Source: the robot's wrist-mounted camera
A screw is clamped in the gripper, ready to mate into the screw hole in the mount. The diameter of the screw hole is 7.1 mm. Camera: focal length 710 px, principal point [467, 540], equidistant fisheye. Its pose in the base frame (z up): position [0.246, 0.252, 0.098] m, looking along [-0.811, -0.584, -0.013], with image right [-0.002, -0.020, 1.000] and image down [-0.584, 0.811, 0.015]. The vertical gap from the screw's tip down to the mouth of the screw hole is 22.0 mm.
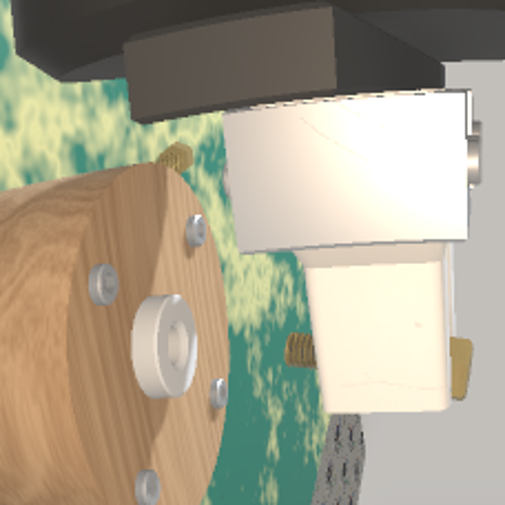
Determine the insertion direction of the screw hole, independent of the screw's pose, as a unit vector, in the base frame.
[0.00, 0.00, -1.00]
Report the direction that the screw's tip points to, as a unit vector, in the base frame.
[0.08, -0.11, -0.99]
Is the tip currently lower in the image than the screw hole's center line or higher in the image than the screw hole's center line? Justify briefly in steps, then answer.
Tip at [289, 348], screw hole at [178, 345]
Gap along the axis ≈ 22.0 mm
Pushed straight in, it lands at [168, 355]
Its miss has a component of 8.8 px toward the bottom of the picture
Scale that way ≈ 5.67 px/mm
Offset = 8.8 / 5.67 = 1.6 mm
Final answer: Lower
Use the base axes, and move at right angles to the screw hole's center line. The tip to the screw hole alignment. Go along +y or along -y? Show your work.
Move toward the bottom of the picture ≈ -1.6 mm, along [-0.79, 0.62, 0.00]
Move to the far side ≈ 4.3 mm, along [-0.62, -0.79, 0.00]
y: -1.6 × 0.62 + 4.3 × -0.79 = -4.4 mm
Final answer: -y
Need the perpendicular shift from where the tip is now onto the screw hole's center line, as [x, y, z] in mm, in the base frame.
[-1.4, -4.3, 0.0]
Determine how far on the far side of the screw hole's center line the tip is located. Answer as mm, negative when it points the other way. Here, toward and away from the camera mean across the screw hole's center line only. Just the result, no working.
-4.3
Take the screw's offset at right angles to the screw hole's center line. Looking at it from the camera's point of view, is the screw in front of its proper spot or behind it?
front
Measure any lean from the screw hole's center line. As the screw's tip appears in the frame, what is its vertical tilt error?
Tip tilted up
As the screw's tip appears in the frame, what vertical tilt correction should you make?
Tip tilted down
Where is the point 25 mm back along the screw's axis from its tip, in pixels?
[439, 367]
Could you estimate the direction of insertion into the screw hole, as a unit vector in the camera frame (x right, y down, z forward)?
[-1.00, -0.02, 0.01]
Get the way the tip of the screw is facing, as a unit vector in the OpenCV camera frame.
[-0.99, -0.15, 0.01]
